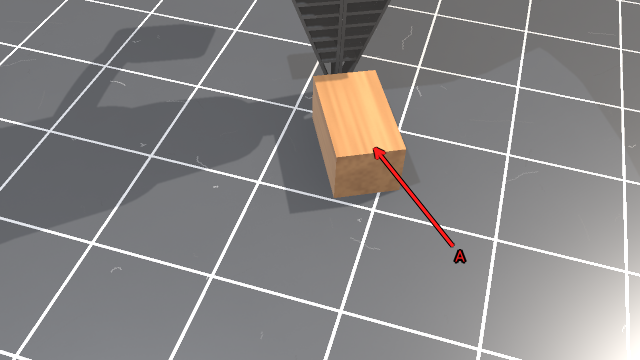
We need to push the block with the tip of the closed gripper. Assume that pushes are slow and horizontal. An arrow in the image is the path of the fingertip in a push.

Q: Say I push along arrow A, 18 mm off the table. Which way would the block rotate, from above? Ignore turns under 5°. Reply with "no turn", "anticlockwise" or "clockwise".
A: no turn
